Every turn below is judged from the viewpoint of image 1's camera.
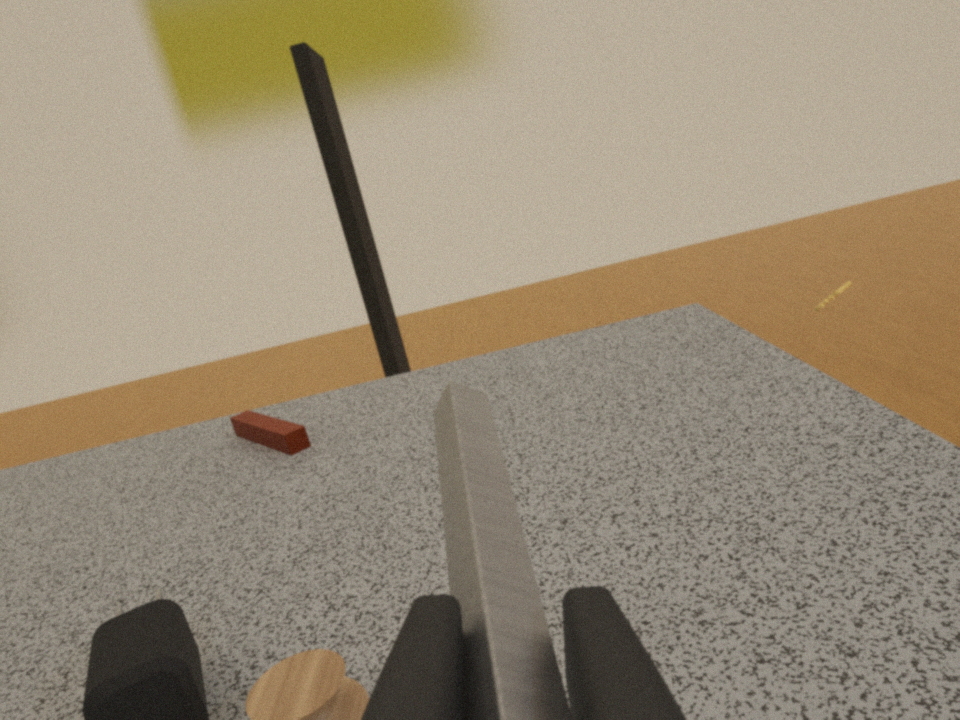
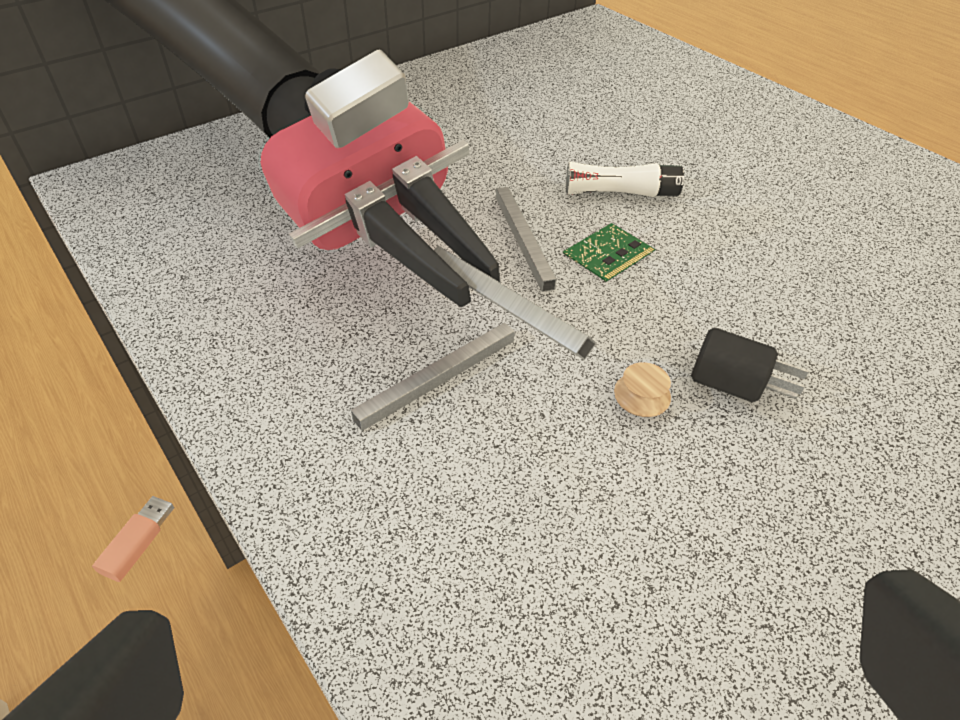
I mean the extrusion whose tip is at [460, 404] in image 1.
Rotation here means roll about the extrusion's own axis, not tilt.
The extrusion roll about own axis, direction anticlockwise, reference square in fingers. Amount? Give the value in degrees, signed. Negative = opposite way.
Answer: -29
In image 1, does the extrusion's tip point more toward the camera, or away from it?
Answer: Away
